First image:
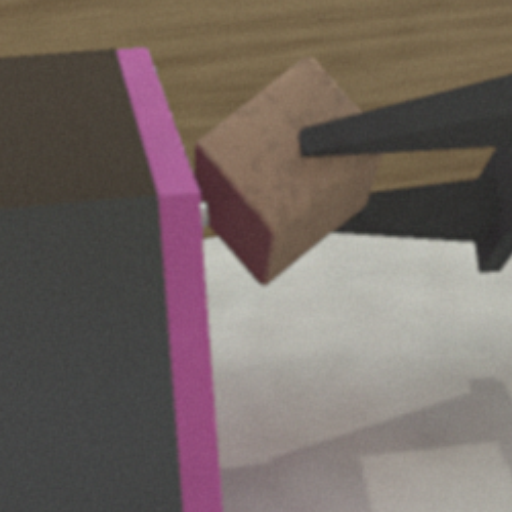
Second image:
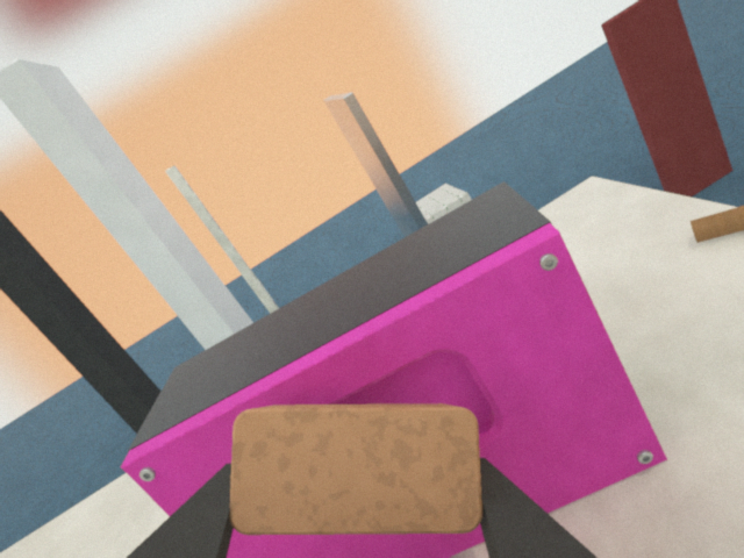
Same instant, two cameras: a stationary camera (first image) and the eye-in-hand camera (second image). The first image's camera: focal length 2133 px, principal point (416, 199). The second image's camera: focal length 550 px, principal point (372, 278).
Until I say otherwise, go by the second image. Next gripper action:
Tilt the held object's tail end 34° away from the camera, pivoting on its leading end. Turn it 31° counterclockwise, as seen from its tail end. Shift the held object 8 mm right and 4 mm away from the camera. Then push it straight in.
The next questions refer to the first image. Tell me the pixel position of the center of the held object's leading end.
(230, 219)
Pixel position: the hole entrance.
(179, 248)
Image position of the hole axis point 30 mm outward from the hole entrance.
(322, 235)
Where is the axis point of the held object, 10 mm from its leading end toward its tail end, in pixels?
(267, 189)
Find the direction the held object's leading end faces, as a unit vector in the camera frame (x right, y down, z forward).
[-0.75, 0.62, -0.25]
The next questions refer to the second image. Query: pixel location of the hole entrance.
(386, 436)
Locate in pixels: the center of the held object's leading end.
(359, 453)
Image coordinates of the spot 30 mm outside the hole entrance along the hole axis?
(394, 522)
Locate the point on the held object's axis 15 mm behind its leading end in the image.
(357, 461)
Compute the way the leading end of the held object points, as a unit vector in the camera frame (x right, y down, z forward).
[0.00, 0.20, 0.98]
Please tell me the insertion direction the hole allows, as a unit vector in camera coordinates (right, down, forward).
[-0.03, -0.38, 0.92]
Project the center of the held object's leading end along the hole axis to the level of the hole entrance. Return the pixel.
(358, 427)
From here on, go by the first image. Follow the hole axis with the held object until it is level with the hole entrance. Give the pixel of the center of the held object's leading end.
(179, 224)
